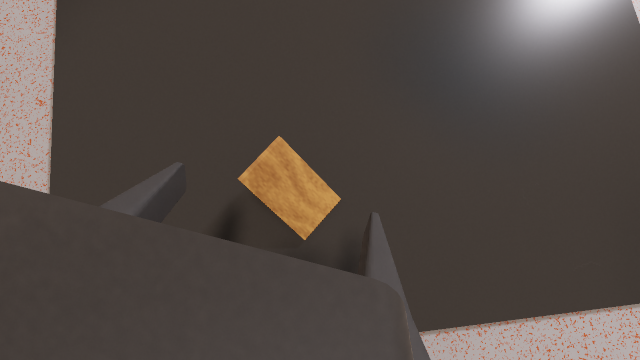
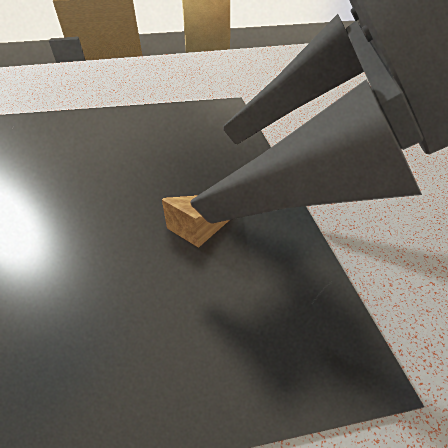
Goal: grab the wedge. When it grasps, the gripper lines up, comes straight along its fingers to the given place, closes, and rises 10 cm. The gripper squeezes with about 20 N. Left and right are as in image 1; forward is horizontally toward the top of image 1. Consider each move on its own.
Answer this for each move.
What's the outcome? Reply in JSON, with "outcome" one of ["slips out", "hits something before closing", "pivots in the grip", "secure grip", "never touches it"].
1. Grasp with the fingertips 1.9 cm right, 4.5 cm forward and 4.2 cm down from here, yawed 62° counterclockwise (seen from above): {"outcome": "hits something before closing"}
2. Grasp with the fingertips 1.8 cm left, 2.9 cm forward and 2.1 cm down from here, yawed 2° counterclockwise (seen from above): {"outcome": "slips out"}
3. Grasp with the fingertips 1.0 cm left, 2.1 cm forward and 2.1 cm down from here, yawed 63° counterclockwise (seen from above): {"outcome": "secure grip"}
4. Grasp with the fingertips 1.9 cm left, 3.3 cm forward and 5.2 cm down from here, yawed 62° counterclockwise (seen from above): {"outcome": "hits something before closing"}
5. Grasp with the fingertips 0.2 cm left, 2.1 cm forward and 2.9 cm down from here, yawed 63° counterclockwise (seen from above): {"outcome": "secure grip"}
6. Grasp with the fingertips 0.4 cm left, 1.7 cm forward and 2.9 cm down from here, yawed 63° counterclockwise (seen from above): {"outcome": "secure grip"}
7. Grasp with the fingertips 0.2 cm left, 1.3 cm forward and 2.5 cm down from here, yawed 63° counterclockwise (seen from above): {"outcome": "secure grip"}
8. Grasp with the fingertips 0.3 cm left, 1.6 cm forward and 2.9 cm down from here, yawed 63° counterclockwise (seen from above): {"outcome": "secure grip"}
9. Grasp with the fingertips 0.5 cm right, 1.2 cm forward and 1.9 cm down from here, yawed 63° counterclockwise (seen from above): {"outcome": "never touches it"}
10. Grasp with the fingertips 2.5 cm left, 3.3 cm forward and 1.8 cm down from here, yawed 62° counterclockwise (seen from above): {"outcome": "never touches it"}
